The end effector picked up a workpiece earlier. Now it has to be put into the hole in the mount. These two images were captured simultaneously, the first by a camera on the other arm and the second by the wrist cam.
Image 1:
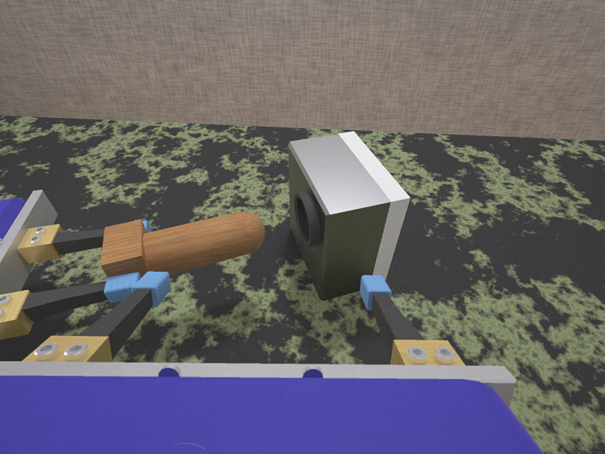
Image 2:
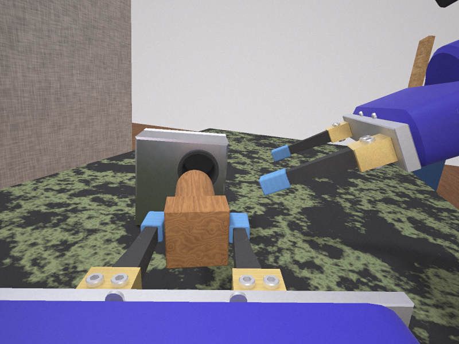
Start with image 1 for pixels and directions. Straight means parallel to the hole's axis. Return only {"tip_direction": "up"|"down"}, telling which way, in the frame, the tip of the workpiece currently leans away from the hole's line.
{"tip_direction": "up"}

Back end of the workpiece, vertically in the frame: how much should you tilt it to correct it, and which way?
2°, up

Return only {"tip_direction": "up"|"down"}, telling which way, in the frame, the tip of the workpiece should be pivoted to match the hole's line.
{"tip_direction": "down"}

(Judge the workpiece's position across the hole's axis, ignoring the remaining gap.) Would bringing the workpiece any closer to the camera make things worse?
No

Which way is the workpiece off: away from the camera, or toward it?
away

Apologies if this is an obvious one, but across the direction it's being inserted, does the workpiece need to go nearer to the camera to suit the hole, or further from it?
nearer

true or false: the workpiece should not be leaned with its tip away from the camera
true
